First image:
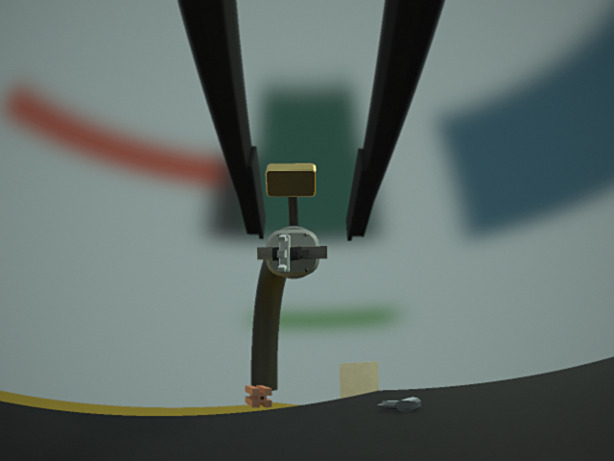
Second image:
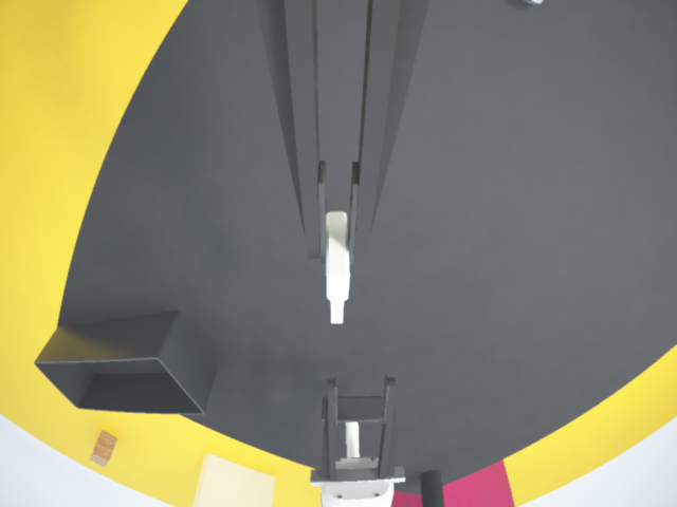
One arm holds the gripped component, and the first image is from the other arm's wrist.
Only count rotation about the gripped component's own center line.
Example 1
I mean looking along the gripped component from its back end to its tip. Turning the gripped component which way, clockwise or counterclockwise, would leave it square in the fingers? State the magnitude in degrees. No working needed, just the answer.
Clockwise, 2 deg
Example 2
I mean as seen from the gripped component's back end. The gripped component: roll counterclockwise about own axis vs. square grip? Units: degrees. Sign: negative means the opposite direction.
+2
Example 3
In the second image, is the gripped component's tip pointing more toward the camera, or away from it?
Away
